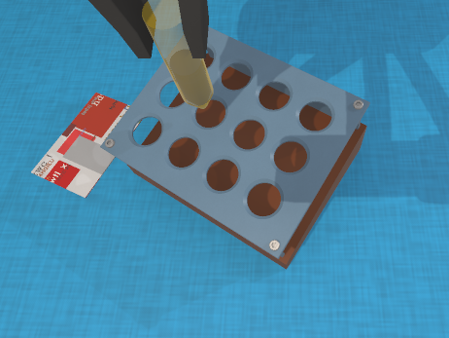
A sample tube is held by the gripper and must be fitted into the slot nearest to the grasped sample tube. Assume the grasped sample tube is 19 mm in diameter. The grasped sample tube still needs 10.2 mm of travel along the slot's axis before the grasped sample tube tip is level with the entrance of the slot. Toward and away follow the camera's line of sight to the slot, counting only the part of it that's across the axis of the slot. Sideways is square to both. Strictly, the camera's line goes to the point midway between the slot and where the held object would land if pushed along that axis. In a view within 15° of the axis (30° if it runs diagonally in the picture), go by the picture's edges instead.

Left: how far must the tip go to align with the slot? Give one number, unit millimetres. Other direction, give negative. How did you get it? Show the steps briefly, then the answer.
Tip at [203, 105], slot at [209, 112]
Gap along the axis ≈ 10.2 mm
Pushed straight in, it lands at [208, 112]
Its miss has a component of 1.4 px left
Scale that way ≈ 1.52 px/mm
Offset = 1.4 / 1.52 = 0.9 mm
Answer: -0.9

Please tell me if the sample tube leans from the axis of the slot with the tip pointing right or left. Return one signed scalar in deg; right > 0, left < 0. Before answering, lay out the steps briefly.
Tip at [203, 105]
50 mm back along its center line: [183, 58]
If it were straight, that would be at [171, 61]
The difference has a component of 11.4 px right
At about 1.96 px/mm, that's 11.4 / 1.96 = 5.8 mm
Its back end leans asin(5.8 / 50) = 7° that way, so its tip points left
Answer: -7
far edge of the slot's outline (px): [201, 100]
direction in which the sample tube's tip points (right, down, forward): [0.00, 0.34, 0.94]
